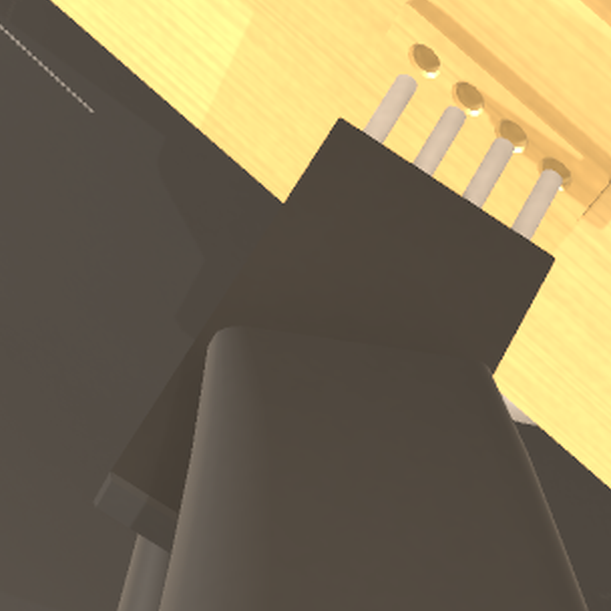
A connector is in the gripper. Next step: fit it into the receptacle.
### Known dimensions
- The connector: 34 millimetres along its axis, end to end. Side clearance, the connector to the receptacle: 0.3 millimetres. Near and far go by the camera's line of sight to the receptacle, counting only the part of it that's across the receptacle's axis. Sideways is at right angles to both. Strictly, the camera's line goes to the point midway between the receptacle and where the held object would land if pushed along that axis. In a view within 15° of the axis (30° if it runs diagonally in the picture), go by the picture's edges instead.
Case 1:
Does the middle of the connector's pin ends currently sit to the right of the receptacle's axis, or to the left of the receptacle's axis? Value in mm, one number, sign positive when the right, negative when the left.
0.1
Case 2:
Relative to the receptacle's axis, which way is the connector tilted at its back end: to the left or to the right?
right
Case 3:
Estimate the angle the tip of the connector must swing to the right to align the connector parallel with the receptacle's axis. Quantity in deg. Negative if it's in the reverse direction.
10
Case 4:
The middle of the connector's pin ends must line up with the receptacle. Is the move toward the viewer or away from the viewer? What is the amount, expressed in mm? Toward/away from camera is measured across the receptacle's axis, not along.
0.0 mm
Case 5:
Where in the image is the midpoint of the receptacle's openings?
(489, 117)
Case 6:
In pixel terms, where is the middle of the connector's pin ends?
(479, 130)
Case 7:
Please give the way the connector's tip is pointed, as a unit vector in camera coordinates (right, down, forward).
[0.44, -0.77, 0.45]
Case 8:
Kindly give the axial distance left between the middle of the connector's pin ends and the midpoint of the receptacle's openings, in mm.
1.2 mm
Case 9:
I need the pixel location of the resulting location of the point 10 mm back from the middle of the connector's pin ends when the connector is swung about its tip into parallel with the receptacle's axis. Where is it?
(386, 228)
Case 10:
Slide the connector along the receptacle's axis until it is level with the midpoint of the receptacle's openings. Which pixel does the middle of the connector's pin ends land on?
(490, 119)
